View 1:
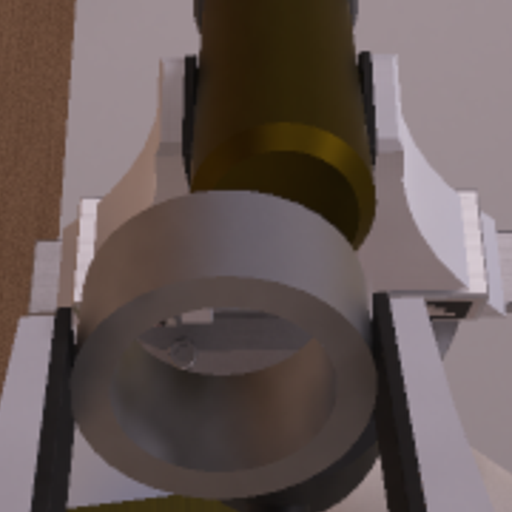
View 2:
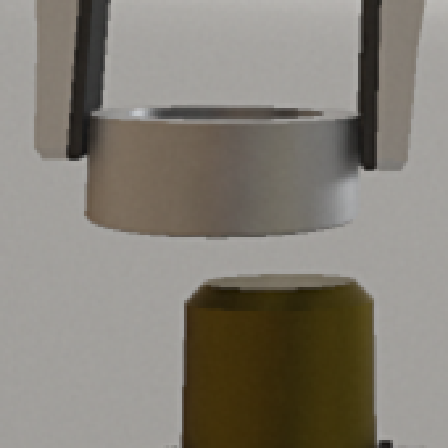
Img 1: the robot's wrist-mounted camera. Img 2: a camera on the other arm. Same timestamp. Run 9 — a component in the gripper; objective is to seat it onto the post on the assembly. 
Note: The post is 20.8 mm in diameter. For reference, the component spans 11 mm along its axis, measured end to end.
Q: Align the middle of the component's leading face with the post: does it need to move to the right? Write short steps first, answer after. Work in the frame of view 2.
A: Leading end at [223, 214], post at [280, 280]
Gap along the axis ≈ 7.1 mm
Pushed straight on, it lands at [222, 285]
Its miss has a component of 57.7 px to the left
Scale that way ≈ 9.21 px/mm
Offset = 57.7 / 9.21 = 6.3 mm
=> Yes

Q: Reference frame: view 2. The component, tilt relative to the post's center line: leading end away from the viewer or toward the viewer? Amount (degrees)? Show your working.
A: If it were straight, the component would be seen about 88° from end-on
It's seen about 82° from end-on
Its rear end leans 88 - 82 = 6° toward the viewer, so its leading end points away from the viewer
=> Away, 6°

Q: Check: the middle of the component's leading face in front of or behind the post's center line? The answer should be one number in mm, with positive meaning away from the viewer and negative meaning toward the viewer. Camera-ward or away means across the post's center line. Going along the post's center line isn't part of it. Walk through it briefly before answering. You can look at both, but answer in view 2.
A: View 2: leading end at [223, 214], post at [280, 280]
View 1: leading end at [225, 298], post at [282, 217]
Let g be the gap along the axis, d the offset away from view 2's camera, and s the offset to the right in view 2
s ≈ -6.3 mm
In view 2 it looks 6.8 mm out along the axis: 1.0 g + 0.09 d = 6.8
In view 1 it looks 7.5 mm out along the axis: 0.63 g - 0.78 d = 7.5
Solving: g = 7.1 mm, d = -3.8 mm
=> -3.8
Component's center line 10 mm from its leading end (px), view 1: [224, 385]
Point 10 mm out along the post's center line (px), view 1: [284, 285]
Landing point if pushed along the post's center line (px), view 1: [226, 250]
